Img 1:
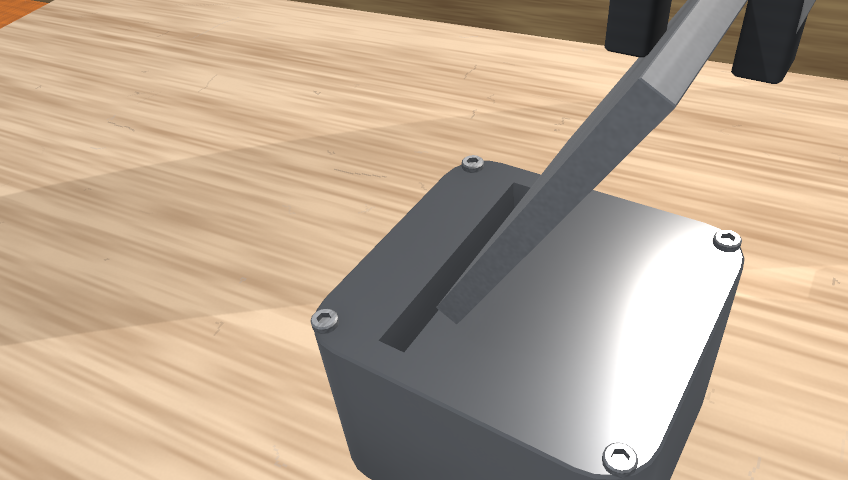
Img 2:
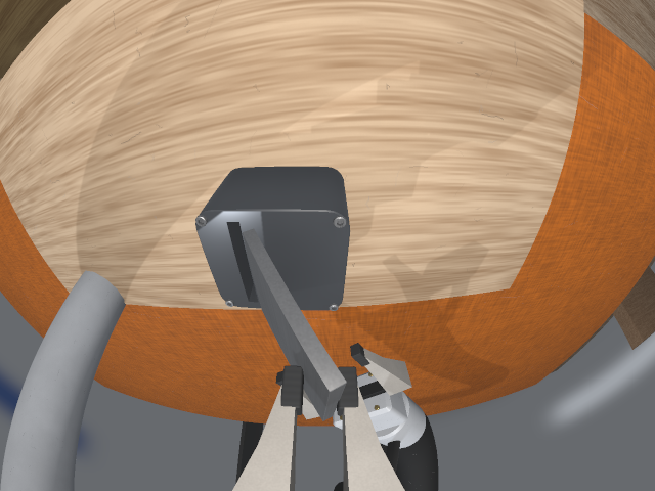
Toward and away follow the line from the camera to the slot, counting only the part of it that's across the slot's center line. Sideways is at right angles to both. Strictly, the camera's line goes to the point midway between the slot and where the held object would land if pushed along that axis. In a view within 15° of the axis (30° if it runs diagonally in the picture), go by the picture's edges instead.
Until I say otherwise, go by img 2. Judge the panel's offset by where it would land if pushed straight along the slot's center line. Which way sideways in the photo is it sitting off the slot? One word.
right
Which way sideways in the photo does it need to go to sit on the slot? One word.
left
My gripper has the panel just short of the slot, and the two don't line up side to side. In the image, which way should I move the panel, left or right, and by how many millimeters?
Left, 8.5 mm
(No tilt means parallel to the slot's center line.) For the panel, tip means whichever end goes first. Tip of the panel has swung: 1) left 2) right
1
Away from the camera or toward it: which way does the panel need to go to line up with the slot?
away
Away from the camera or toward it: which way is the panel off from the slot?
toward
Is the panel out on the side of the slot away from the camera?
No
